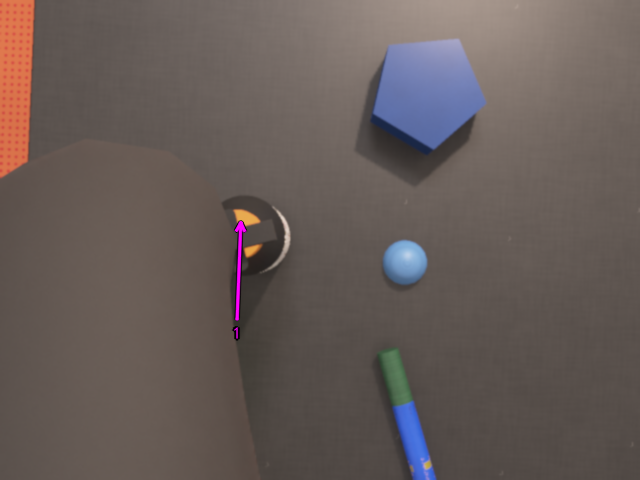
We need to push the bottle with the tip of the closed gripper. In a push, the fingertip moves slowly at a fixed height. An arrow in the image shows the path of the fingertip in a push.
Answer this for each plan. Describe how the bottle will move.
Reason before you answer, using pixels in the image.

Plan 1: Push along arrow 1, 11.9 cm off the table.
Center of mass: (249, 236)
Path: (237, 319) to (240, 222)
The push is 11.9 cm up, and the edge of the base is 2.5 cm past the center of mass.
Tipping takes table friction over about 0.2, and most tables have more.
Answer: It starts to tip over.
